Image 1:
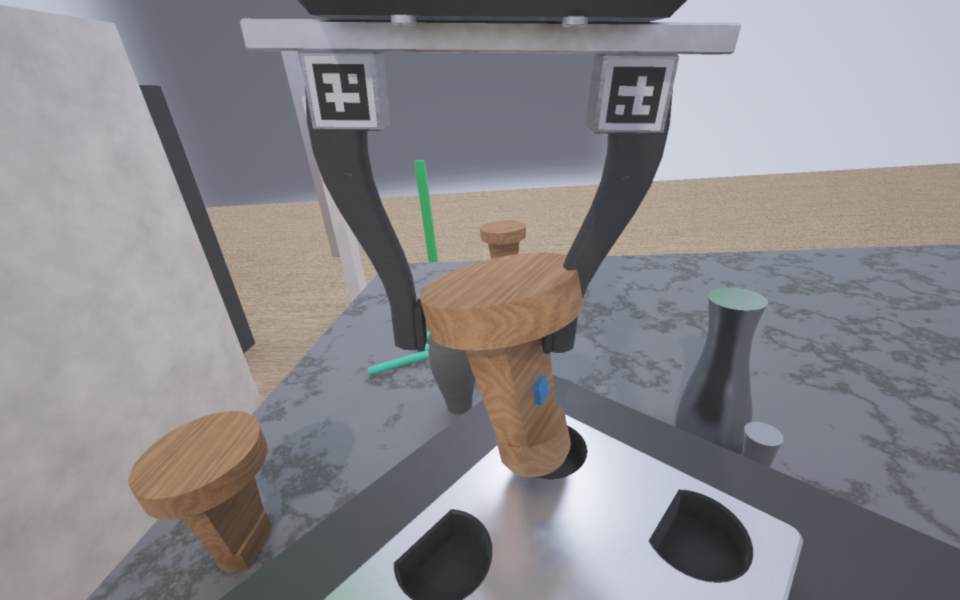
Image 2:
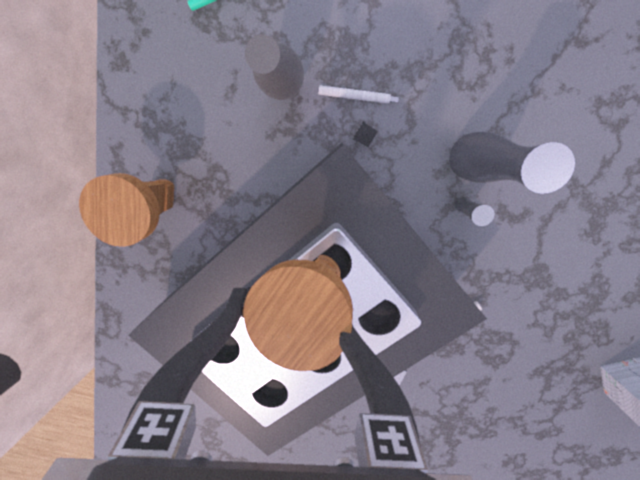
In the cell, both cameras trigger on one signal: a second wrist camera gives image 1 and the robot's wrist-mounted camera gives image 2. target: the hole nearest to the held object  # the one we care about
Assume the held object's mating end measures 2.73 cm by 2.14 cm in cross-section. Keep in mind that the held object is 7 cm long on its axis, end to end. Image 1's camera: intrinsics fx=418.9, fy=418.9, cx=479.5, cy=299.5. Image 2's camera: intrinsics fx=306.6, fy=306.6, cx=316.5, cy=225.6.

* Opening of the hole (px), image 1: (547, 447)
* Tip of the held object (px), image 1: (534, 453)
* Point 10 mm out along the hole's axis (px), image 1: (547, 427)
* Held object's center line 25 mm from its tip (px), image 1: (522, 396)
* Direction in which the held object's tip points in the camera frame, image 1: [0.21, 0.92, 0.32]
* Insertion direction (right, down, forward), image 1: [0.08, 0.90, 0.43]
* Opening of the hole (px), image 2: (329, 263)
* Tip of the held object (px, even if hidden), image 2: (320, 272)
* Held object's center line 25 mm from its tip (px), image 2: (313, 285)
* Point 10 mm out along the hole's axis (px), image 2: (329, 269)
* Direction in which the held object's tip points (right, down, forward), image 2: [0.17, -0.16, 0.97]
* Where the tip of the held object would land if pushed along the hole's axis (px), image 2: (320, 270)
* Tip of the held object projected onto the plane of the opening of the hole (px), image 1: (534, 460)
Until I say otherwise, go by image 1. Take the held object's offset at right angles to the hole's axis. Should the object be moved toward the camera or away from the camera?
away from the camera
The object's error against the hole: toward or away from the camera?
Toward
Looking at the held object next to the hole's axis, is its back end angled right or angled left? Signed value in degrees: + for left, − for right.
+8.1
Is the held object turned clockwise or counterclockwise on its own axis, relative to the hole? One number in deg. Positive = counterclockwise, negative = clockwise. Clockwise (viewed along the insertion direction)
+14.6
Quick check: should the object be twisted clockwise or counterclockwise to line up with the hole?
clockwise
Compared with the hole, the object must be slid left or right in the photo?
Right
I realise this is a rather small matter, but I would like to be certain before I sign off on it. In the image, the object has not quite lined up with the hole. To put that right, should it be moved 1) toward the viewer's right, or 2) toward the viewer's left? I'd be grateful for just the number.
1
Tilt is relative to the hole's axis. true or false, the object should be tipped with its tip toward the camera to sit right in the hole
false
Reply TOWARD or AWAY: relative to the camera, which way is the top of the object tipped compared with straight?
AWAY
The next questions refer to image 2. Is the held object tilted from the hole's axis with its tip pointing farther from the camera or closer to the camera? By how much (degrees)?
6.7° farther
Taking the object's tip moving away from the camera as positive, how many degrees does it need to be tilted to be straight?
-6.7°
